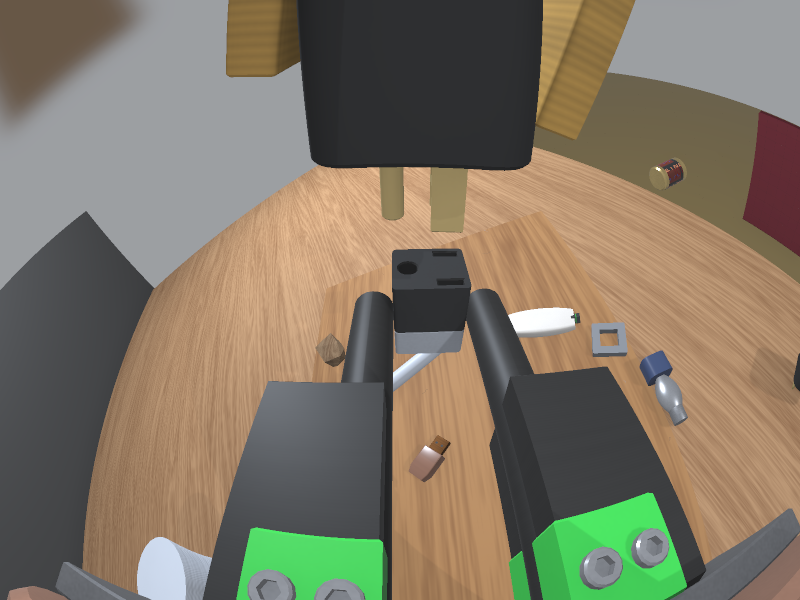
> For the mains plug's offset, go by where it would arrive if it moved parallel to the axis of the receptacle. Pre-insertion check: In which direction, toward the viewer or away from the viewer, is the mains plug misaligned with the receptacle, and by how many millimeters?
Toward the viewer, 9.5 mm
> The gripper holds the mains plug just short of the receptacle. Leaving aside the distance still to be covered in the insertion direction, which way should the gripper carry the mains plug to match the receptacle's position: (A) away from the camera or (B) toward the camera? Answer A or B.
A
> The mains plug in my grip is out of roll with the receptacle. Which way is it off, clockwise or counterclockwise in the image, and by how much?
Clockwise, by 4°.
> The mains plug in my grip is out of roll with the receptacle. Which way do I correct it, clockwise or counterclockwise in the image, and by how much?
Counterclockwise, by 4°.
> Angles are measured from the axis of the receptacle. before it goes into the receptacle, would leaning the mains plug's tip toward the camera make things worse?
yes
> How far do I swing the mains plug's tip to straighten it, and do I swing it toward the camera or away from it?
3°, away from the camera
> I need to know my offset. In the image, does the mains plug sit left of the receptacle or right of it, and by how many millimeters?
Left of it, 2.4 mm
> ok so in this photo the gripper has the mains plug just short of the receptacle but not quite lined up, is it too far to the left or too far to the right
too far to the left
